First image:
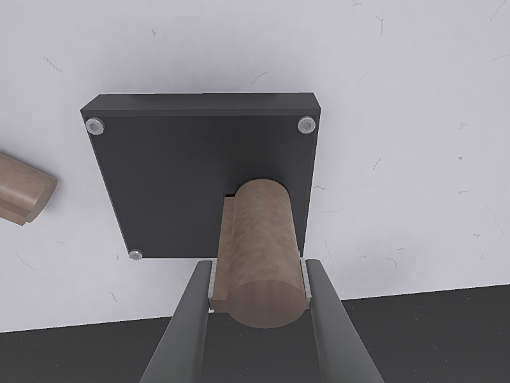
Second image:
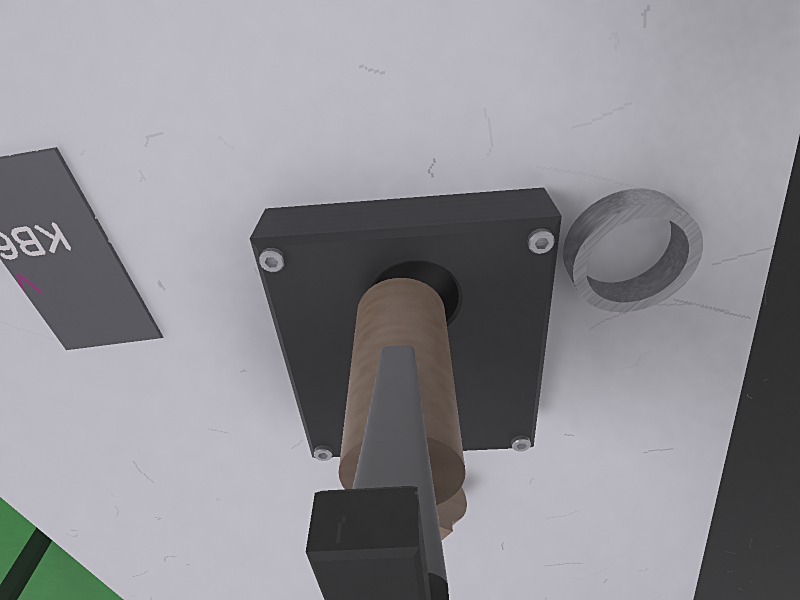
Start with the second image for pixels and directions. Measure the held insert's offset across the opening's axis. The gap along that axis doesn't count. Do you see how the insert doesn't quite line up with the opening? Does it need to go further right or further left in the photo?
It needs to go further right.
